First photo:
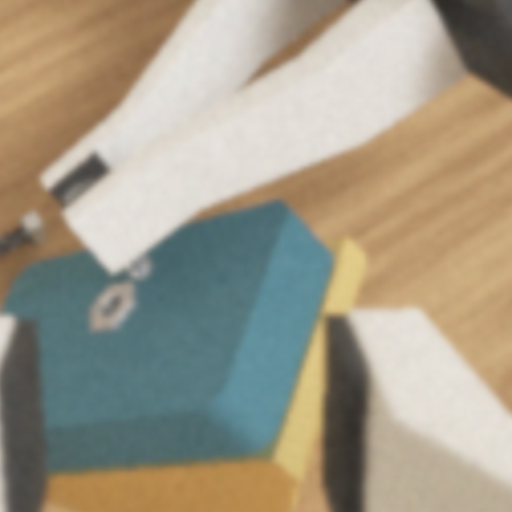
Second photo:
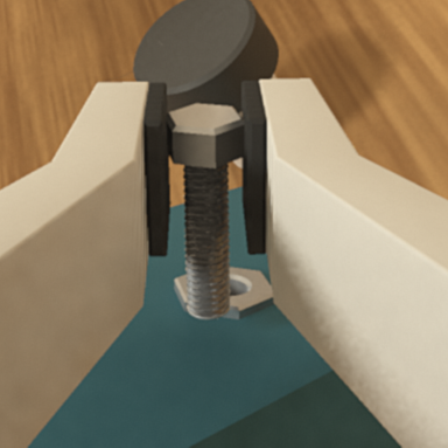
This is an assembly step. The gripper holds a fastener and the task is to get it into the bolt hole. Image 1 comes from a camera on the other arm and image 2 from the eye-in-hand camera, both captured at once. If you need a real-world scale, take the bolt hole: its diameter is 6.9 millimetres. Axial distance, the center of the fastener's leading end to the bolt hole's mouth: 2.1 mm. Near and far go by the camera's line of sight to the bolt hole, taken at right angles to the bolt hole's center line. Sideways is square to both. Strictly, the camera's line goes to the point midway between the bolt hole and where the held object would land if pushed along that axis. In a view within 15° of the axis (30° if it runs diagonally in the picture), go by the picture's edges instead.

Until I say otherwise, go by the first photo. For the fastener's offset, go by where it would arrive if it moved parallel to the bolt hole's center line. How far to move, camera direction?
4 mm away from the camera.
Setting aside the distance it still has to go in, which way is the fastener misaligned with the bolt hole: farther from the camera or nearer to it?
Nearer
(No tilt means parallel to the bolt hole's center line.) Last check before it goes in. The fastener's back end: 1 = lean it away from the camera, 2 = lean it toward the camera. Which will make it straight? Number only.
1
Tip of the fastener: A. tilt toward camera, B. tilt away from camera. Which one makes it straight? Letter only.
A
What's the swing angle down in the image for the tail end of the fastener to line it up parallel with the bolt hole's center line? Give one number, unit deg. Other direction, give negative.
+6
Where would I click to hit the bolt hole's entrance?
[110, 305]
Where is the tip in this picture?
[142, 270]
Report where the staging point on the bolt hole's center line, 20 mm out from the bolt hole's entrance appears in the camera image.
[56, 258]
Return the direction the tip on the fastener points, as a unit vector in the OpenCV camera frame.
[0.53, 0.61, 0.60]
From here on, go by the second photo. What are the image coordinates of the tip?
[208, 308]
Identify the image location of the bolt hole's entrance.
[225, 284]
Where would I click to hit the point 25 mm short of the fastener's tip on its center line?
[205, 136]
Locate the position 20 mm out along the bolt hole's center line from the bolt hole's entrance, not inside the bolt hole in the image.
[228, 155]
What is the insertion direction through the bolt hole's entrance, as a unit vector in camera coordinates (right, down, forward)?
[-0.02, 0.97, 0.23]
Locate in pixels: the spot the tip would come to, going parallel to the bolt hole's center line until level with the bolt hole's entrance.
[208, 323]
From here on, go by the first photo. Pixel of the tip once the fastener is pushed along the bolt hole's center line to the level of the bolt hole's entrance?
[148, 275]
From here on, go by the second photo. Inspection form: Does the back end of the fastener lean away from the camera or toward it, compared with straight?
The back end leans 6° toward the camera.
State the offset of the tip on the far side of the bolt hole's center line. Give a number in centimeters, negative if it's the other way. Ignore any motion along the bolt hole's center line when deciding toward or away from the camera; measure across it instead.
-1.2
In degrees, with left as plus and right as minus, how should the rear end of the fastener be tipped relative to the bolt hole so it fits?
-2°
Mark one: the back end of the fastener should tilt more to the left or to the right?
right
